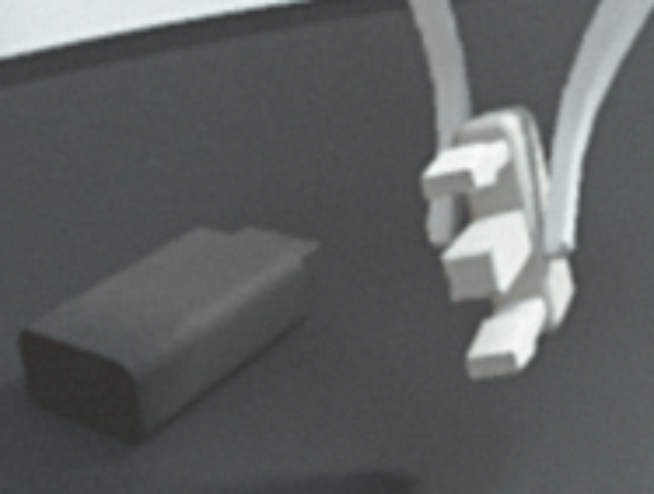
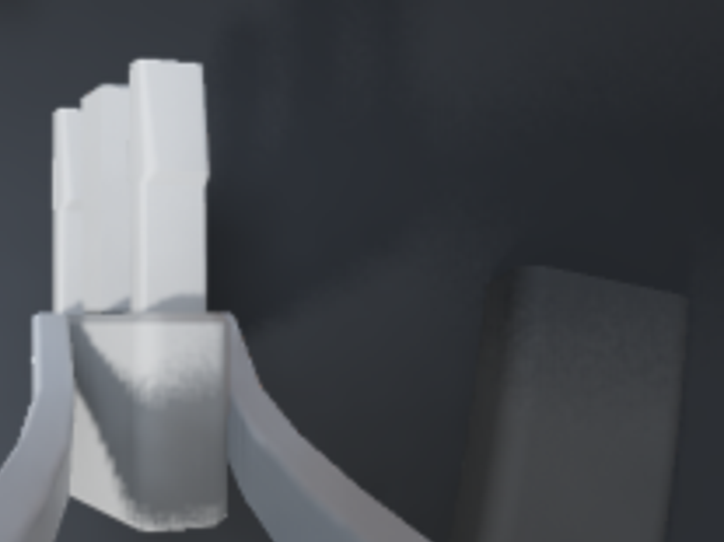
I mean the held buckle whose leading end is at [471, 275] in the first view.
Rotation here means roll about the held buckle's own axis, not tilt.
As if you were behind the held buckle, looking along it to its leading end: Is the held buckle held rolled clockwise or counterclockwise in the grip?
Clockwise
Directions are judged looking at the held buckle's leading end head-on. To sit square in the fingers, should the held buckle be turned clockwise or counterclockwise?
Clockwise
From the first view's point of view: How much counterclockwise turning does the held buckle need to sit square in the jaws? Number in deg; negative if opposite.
-15.4
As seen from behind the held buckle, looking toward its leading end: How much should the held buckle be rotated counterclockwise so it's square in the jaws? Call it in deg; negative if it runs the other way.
15.4
